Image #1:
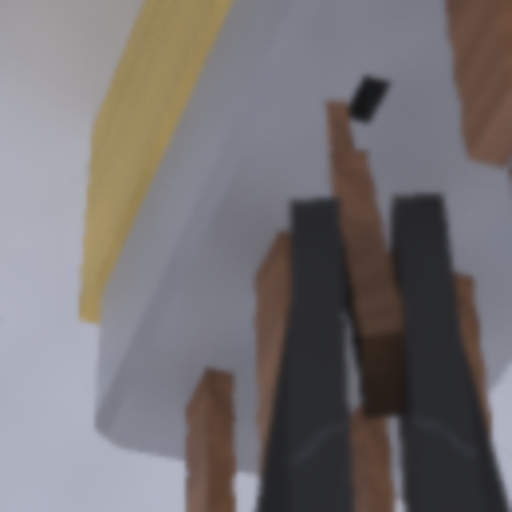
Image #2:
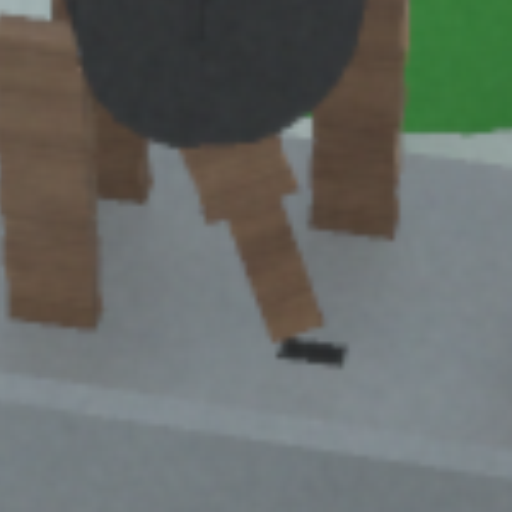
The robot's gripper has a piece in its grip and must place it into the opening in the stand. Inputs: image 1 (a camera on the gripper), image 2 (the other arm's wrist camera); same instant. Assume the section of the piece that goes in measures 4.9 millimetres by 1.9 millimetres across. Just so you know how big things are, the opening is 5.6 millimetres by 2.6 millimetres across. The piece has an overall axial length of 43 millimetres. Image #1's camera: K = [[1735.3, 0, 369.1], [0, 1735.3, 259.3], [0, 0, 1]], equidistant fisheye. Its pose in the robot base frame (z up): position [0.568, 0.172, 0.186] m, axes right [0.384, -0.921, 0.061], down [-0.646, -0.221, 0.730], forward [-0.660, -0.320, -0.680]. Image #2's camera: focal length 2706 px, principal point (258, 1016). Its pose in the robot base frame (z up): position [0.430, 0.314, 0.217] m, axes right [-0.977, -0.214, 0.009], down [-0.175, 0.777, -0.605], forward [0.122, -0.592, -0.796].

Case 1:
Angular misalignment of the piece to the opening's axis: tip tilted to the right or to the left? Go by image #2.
Right

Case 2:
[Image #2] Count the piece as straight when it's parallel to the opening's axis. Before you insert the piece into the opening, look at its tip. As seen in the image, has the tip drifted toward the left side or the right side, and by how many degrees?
The right side, 17 degrees
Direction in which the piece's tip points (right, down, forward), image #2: [0.29, 0.57, 0.77]
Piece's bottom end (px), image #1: (336, 122)
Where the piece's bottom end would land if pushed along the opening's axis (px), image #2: (295, 377)
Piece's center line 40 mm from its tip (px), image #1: (379, 350)
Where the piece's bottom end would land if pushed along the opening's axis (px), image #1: (333, 84)
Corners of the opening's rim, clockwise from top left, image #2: (285, 338), (345, 347), (340, 365), (279, 356)
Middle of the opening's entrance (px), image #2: (312, 352)
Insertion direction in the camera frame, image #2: [-0.01, 0.60, 0.80]
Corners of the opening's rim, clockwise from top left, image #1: (365, 76), (390, 83), (368, 123), (343, 116)

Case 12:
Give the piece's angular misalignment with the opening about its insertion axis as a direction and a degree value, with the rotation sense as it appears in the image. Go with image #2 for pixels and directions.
anticlockwise 23 deg

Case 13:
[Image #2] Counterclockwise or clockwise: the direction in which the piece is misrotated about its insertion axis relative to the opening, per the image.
counterclockwise
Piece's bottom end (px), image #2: (296, 328)

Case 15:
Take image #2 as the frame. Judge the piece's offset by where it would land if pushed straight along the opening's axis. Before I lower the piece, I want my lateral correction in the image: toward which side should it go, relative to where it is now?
The right.

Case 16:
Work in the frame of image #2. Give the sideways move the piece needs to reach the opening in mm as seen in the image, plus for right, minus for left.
+1.5 mm

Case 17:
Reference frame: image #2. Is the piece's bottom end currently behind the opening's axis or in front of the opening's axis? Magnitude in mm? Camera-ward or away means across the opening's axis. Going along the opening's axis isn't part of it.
In front, 3.6 mm
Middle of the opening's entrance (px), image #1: (366, 100)
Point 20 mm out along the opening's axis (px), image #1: (380, 247)
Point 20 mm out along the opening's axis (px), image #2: (318, 162)
